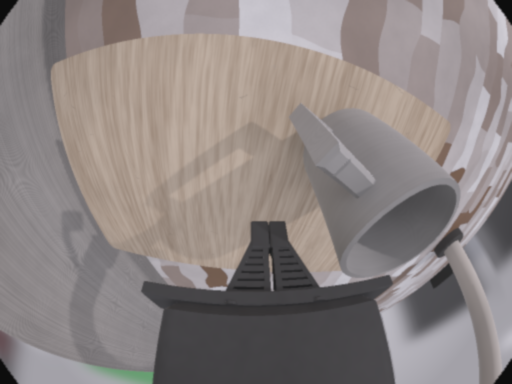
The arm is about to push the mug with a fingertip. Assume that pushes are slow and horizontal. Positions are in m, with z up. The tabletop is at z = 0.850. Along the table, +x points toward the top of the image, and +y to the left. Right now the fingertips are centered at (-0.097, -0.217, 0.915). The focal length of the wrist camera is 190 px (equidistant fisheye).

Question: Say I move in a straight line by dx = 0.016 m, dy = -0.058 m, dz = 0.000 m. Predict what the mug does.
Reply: It slides along with almost no turn.

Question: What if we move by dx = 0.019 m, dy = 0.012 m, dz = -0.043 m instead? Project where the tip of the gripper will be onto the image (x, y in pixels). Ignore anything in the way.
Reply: (246, 159)

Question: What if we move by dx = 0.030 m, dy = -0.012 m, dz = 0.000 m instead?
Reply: (296, 184)

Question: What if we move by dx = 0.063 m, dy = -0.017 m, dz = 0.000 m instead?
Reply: (315, 116)

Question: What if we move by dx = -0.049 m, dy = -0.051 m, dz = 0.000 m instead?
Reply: (326, 262)

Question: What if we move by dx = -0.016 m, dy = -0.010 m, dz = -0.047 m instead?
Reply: (275, 194)

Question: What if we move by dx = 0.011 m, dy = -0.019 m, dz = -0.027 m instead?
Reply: (294, 182)

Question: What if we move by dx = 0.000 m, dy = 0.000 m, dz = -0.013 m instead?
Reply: (265, 209)

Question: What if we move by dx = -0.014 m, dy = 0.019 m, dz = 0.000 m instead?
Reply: (235, 240)
